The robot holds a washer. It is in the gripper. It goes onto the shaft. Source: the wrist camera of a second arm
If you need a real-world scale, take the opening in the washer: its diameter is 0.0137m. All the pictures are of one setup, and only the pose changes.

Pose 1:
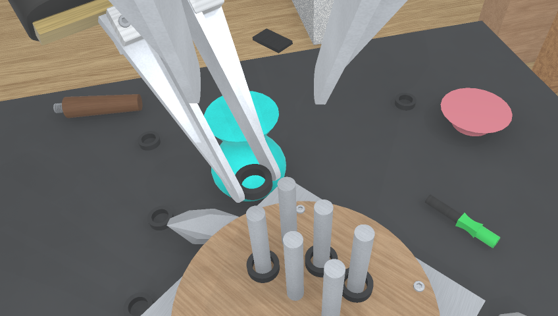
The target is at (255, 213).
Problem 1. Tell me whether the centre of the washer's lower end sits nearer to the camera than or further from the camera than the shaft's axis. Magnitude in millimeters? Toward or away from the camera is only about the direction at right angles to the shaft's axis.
14.6 mm further

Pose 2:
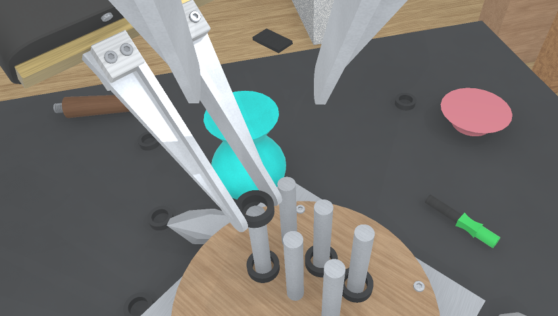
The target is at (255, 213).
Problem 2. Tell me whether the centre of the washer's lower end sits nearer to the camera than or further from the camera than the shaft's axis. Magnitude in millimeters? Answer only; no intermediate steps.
0.0 mm
